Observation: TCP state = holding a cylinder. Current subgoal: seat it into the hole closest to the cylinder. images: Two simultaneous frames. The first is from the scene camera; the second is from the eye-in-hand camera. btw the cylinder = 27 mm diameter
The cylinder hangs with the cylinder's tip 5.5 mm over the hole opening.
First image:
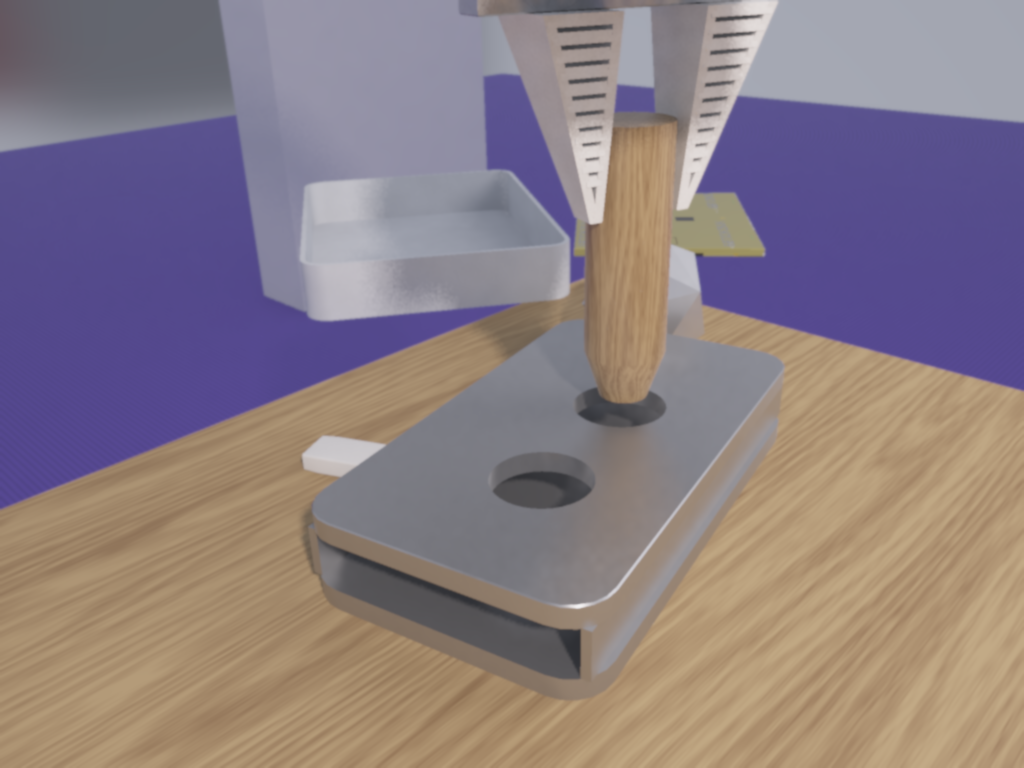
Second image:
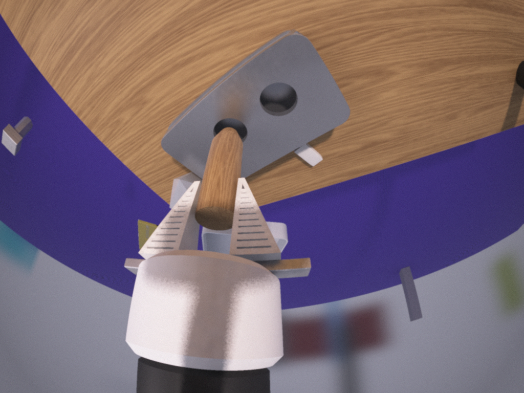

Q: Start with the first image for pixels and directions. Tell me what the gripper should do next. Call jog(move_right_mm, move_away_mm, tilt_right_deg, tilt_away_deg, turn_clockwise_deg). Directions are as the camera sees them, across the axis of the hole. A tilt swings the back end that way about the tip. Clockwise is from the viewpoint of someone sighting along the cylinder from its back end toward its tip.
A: jog(-1.1, 1.2, 0, 0, 0)
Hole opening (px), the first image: [619, 405]
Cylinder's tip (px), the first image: [623, 392]
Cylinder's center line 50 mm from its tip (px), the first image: [627, 251]
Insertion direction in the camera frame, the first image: [0.03, 0.90, 0.43]
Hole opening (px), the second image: [230, 132]
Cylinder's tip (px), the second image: [229, 134]
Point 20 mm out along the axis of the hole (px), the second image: [228, 145]
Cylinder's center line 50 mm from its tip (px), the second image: [222, 173]
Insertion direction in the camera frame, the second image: [-0.02, -0.77, 0.64]
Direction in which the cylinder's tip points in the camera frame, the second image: [-0.02, -0.77, 0.64]
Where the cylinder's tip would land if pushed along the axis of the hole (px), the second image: [229, 131]
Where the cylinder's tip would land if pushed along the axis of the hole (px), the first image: [622, 406]

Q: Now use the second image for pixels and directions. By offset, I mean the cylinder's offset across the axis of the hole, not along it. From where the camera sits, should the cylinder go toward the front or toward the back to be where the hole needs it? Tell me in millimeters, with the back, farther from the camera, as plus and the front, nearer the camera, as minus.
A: +1 mm
